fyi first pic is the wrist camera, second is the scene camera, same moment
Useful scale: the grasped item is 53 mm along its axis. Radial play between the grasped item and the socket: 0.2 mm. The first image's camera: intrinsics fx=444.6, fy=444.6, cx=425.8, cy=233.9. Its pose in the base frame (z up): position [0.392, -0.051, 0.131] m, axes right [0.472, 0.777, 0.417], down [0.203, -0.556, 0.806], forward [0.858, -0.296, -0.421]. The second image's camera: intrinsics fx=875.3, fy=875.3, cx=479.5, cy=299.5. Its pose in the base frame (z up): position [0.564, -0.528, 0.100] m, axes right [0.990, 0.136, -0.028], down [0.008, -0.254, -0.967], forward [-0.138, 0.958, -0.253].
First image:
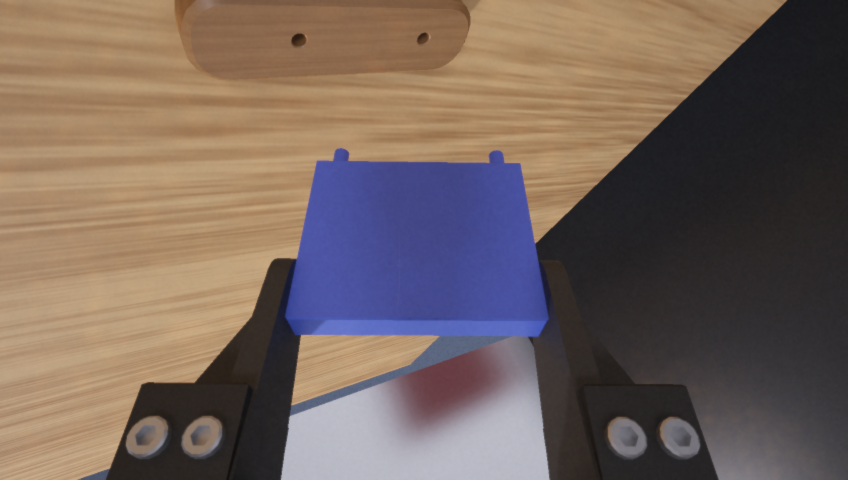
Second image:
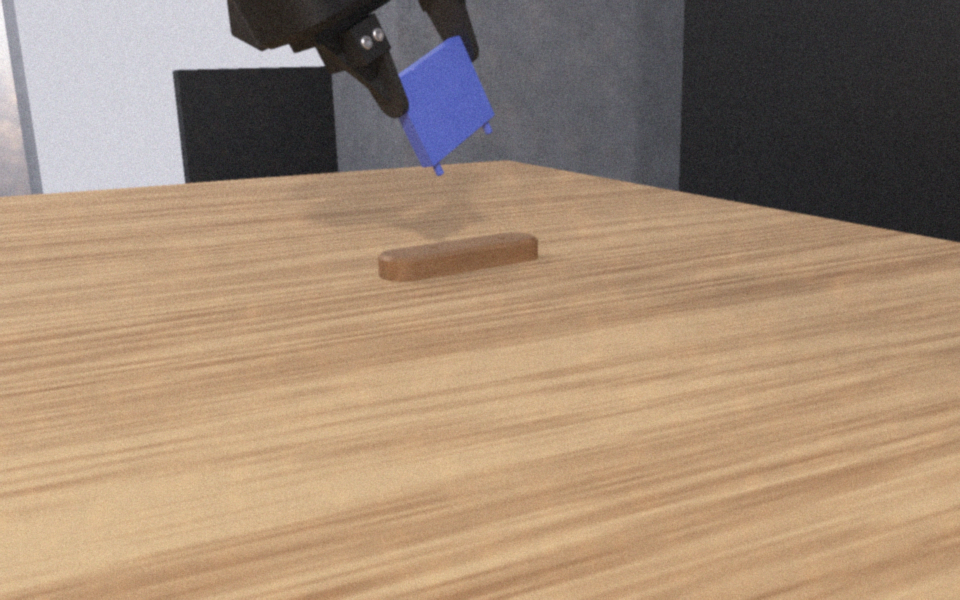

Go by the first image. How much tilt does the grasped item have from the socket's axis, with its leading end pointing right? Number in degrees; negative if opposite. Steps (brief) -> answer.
Leading end at [419, 153]
50 mm back along its center line: [417, 317]
If it were straight, that would be at [507, 310]
The difference has a component of 76.7 px left
At about 4.49 px/mm, that's 76.7 / 4.49 = 17.1 mm
Its back end leans asin(17.1 / 50) = 20° that way, so its leading end points right
=> 20

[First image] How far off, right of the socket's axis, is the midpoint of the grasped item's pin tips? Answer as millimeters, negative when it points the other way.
-2.9

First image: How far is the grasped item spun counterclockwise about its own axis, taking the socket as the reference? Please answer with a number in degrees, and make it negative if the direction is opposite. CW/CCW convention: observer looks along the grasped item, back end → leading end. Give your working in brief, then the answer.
Across its leading end, its midline runs from [334, 152] to [502, 154]
Matched to the socket, that would run from [334, 135] to [496, 169]
So it's rolled about 15° counterclockwise
=> 15

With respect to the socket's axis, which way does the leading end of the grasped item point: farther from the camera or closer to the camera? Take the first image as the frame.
farther

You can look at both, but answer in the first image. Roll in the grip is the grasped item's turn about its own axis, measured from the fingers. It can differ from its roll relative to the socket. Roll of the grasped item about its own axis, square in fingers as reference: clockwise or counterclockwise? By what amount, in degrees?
0°

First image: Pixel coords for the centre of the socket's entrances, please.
[365, 40]

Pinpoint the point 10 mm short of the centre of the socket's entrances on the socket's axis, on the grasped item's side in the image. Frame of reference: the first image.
[377, 59]

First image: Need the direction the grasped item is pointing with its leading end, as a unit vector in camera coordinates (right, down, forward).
[0.00, -0.80, 0.60]

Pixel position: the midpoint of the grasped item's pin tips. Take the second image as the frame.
[465, 153]

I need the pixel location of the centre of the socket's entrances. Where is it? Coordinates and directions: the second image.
[469, 242]

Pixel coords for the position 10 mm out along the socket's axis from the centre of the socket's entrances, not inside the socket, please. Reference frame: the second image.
[468, 224]

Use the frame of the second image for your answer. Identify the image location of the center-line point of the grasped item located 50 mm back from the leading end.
[423, 64]

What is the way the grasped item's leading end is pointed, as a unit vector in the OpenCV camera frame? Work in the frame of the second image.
[0.40, 0.80, 0.44]

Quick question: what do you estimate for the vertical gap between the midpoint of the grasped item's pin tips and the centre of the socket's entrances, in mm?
47.4 mm

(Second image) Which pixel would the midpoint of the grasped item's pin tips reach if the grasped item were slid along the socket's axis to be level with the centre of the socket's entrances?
[468, 243]

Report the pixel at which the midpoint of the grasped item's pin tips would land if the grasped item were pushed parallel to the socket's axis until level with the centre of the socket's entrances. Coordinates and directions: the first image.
[359, 46]
